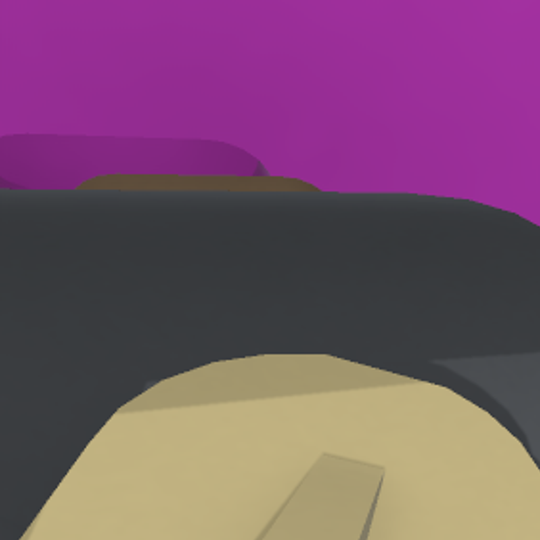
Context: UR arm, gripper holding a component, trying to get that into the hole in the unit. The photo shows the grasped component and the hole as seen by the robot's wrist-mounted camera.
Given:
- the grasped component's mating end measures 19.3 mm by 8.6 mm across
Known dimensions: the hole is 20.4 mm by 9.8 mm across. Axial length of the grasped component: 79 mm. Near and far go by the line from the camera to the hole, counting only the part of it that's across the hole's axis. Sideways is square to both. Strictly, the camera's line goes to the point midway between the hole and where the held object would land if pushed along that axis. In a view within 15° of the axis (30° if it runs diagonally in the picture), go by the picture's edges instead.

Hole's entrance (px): (135, 189)
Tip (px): (212, 218)
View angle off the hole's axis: 37°
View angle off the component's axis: 38°
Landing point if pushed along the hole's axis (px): (191, 161)

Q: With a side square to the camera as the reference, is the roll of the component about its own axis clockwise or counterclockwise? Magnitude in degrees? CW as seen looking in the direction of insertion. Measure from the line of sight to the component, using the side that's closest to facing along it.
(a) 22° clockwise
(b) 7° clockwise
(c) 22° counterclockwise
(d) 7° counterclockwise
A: b

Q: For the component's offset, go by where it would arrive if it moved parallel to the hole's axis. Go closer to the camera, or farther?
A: Farther.

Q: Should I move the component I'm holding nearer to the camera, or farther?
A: I should move it farther.
